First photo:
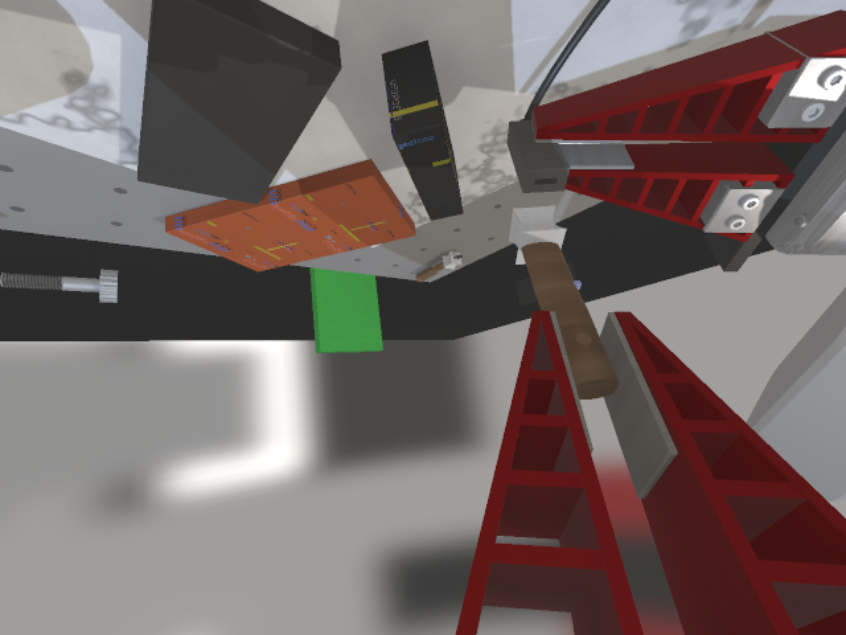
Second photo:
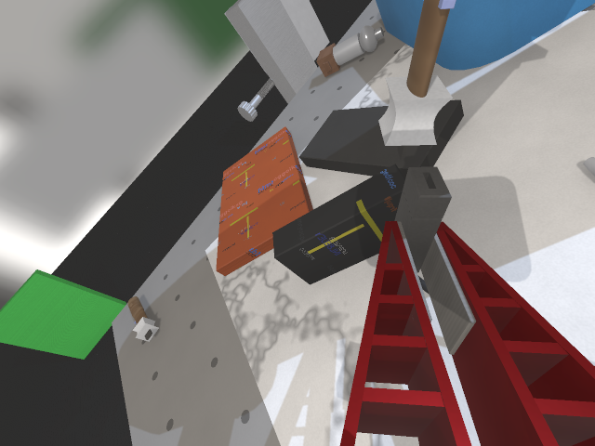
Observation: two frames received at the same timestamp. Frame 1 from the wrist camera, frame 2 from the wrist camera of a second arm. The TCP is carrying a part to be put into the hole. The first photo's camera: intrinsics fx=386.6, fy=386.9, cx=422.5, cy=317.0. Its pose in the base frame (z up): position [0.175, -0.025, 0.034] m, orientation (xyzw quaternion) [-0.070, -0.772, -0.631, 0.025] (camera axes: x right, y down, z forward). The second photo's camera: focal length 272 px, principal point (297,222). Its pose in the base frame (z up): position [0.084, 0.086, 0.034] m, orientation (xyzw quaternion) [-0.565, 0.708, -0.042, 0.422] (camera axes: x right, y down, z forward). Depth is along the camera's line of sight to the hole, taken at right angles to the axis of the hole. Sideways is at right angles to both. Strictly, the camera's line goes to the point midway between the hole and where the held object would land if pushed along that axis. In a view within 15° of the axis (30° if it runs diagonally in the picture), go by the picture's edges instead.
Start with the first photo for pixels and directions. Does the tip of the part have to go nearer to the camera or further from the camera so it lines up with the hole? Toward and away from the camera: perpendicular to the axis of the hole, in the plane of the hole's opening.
nearer
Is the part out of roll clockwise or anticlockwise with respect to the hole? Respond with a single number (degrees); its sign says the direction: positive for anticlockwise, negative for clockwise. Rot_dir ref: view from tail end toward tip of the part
0
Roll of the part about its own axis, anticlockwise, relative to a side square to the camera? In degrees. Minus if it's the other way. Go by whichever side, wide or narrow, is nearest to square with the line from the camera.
-25
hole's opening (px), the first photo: (546,181)
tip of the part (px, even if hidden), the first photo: (526,210)
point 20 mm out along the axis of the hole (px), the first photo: (562,221)
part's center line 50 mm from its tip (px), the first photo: (575,340)
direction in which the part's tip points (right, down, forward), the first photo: [-0.05, -0.76, 0.65]
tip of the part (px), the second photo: (400,155)
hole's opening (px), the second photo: (429,180)
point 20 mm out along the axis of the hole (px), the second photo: (455,102)
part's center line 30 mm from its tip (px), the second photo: (433,17)
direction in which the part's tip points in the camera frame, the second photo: [0.08, 0.67, 0.74]
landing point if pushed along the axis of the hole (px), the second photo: (397,168)
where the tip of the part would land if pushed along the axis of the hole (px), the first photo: (523,203)
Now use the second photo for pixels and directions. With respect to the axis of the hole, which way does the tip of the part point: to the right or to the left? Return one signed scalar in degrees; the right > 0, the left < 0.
-1
